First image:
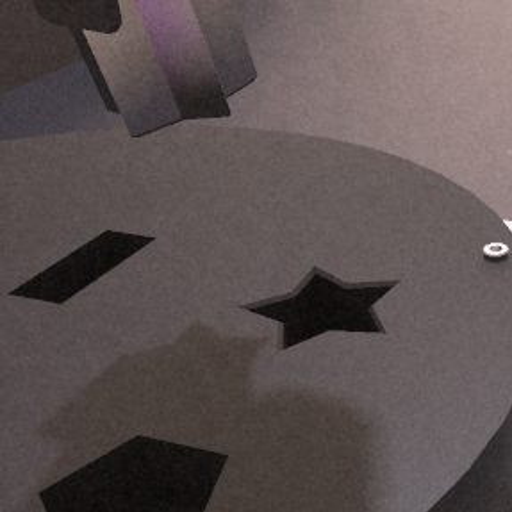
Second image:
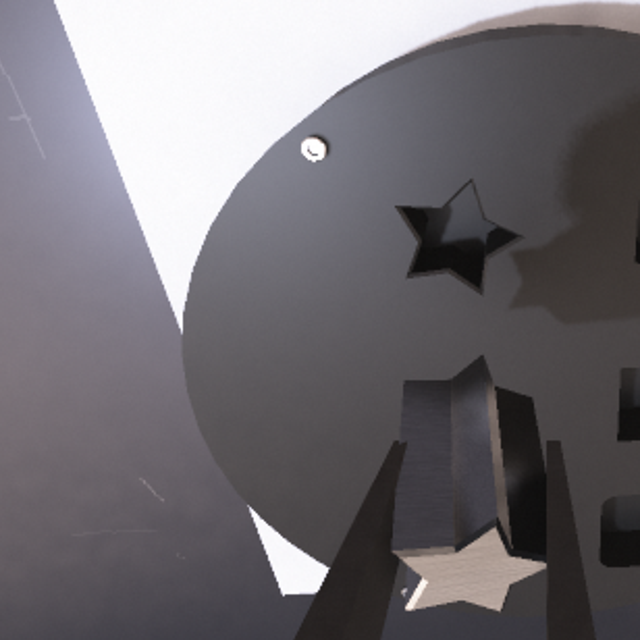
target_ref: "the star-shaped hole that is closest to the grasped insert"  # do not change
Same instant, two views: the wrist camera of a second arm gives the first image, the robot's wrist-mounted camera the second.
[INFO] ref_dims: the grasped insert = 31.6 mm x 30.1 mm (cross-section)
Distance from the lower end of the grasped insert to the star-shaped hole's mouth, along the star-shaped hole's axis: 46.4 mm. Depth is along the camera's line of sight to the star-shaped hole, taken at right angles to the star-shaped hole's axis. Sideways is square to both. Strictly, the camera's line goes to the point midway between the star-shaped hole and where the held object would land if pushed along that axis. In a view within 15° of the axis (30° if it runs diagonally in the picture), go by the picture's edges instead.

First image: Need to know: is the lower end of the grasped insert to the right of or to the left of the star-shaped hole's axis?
left
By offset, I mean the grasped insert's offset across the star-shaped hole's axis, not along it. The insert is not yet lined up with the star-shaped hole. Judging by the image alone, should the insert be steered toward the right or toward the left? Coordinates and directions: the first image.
Toward the right
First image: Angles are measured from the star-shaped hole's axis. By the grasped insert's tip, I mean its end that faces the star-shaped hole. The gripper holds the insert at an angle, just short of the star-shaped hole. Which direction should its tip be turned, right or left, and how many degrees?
Left, 7.3 degrees
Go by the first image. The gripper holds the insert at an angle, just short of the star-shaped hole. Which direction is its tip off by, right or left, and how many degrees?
Right, 7.3 degrees
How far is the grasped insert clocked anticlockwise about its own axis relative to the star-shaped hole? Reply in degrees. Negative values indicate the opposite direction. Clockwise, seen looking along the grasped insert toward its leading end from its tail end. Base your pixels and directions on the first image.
-1.5
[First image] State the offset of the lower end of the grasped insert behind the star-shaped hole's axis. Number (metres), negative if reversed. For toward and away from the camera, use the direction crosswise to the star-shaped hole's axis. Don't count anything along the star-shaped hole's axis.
0.0106
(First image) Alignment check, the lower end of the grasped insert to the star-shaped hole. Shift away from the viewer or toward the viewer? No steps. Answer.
toward
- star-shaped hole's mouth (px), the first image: [323, 306]
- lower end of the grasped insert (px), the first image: [184, 105]
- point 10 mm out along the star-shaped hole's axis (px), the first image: [316, 268]
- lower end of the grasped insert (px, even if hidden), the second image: [464, 401]
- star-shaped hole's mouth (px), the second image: [456, 240]
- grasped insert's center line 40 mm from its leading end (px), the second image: [472, 558]
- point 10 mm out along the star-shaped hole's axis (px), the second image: [453, 256]
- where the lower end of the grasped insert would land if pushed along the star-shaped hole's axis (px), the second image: [474, 302]
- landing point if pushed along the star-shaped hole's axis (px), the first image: [236, 299]
